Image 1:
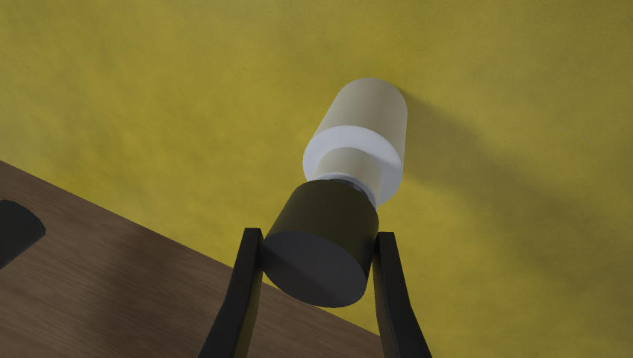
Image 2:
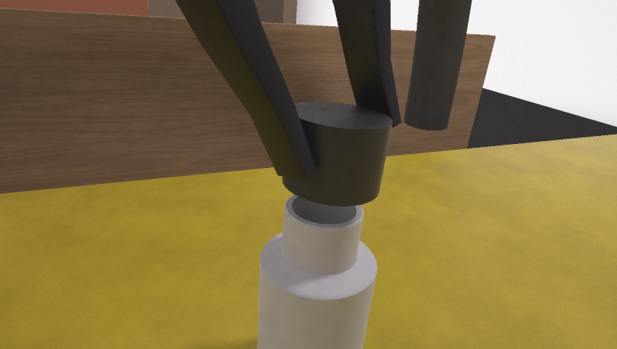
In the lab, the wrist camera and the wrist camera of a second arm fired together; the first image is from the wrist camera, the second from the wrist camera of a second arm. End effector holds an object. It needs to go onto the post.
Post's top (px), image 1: (340, 203)
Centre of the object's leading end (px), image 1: (332, 217)
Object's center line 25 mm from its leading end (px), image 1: (310, 271)
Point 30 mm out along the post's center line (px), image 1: (320, 263)
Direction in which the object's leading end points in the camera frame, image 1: [0.30, -0.56, 0.77]
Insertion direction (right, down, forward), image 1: [0.26, -0.57, 0.78]
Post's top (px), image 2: (324, 207)
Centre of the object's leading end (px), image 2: (330, 183)
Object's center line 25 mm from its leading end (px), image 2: (340, 115)
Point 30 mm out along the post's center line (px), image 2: (332, 128)
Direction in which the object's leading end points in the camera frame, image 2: [-0.11, 0.92, 0.39]
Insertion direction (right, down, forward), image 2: [-0.08, 0.91, 0.41]
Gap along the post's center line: 9 mm
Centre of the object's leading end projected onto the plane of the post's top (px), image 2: (327, 206)
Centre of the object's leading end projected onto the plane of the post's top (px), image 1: (337, 201)
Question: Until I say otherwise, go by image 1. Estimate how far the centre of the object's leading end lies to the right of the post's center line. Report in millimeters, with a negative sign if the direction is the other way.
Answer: -1
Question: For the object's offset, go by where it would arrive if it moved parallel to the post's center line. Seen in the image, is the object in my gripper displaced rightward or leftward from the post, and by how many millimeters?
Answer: Leftward, 1 mm
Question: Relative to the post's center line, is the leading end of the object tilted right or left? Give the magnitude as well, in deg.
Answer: Right, 2°
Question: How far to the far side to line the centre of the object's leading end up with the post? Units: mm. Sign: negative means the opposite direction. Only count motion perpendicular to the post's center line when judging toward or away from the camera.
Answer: 0
